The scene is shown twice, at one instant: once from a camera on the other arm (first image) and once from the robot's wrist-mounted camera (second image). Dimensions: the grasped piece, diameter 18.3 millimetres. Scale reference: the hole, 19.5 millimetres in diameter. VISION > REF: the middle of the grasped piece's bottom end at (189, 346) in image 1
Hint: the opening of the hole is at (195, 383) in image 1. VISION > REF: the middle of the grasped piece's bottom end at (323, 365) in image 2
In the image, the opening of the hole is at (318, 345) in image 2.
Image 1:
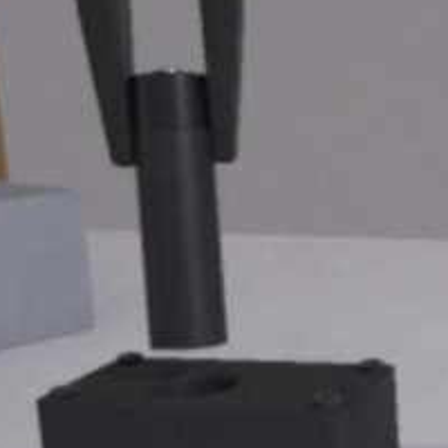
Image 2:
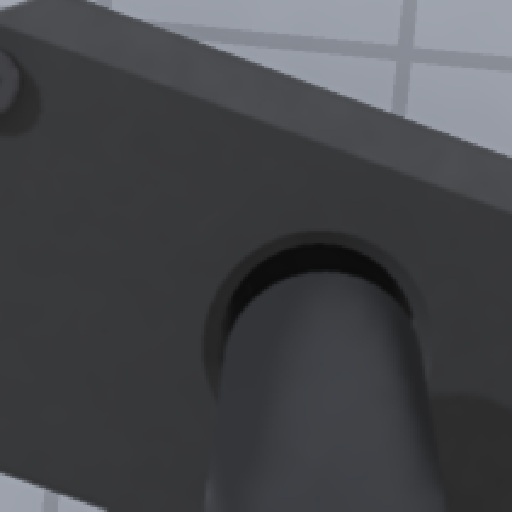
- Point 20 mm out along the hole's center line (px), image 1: (188, 304)
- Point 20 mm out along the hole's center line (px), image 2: (318, 409)
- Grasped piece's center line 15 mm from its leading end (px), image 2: (324, 442)
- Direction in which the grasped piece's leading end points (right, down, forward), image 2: [-0.05, -0.14, 0.99]
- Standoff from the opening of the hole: 9.7 mm
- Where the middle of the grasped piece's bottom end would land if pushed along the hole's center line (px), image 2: (323, 337)
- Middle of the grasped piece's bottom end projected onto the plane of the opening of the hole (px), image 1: (192, 384)

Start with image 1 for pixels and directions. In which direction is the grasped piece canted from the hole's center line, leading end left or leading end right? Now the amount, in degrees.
0.8 degrees left

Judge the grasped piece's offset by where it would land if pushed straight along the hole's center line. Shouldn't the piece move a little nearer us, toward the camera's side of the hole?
No

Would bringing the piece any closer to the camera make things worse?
Yes

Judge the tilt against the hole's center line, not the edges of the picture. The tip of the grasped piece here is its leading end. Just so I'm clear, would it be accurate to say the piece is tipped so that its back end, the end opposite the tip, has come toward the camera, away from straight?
No

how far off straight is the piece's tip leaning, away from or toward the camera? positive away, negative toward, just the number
-7.9°
